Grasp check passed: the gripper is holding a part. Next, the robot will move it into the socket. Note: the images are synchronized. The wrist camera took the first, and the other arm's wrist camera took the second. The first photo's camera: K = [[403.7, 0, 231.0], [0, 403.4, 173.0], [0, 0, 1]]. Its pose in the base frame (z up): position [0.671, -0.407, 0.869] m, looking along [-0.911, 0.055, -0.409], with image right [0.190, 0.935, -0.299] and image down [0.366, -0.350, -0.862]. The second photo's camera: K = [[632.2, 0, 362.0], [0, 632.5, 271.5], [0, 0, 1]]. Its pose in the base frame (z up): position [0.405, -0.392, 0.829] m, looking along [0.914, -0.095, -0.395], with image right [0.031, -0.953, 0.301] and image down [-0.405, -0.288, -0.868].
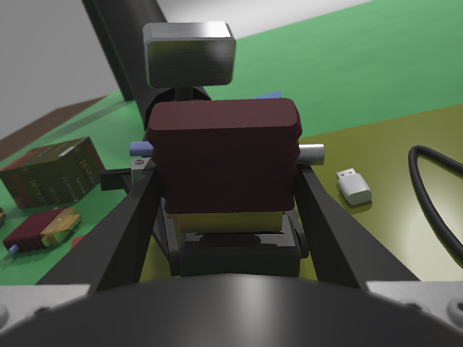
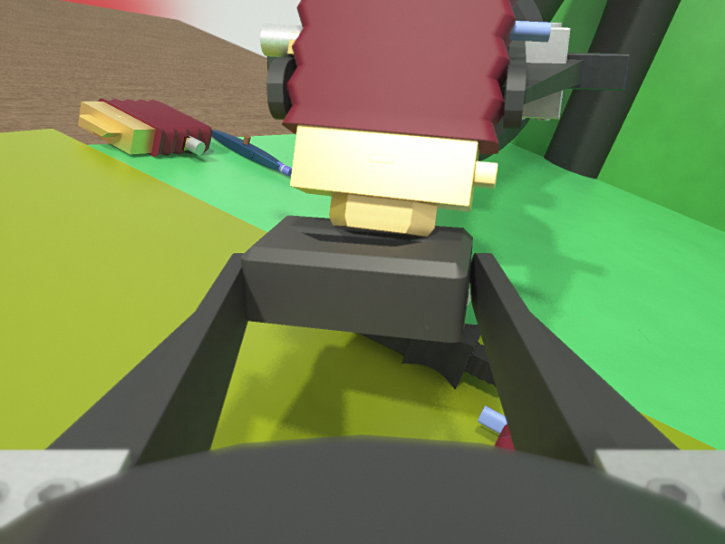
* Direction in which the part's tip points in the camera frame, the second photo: [-0.13, 0.99, 0.02]
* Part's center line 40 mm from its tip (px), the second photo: [402, 45]
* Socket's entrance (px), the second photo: [361, 237]
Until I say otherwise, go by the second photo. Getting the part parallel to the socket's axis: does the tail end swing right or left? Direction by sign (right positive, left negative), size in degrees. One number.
-7
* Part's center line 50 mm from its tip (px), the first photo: [224, 132]
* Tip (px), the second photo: [377, 230]
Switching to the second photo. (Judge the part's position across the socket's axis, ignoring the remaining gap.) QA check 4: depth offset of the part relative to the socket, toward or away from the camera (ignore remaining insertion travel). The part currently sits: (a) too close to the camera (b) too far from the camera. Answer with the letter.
b
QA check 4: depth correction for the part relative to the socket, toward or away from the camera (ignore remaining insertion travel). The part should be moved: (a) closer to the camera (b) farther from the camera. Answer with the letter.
a
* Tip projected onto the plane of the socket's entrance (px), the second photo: [377, 235]
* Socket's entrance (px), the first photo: [239, 228]
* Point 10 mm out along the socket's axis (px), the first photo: [239, 206]
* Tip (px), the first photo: [231, 229]
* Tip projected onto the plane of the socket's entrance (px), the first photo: [231, 231]
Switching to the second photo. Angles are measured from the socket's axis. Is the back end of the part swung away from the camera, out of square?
Yes
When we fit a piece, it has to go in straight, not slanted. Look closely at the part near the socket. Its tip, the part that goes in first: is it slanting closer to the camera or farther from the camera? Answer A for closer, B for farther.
A
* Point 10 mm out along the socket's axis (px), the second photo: [361, 191]
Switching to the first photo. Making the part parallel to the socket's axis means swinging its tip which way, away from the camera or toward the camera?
Toward
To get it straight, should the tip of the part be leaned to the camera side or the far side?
Lean it 21° to the camera side.
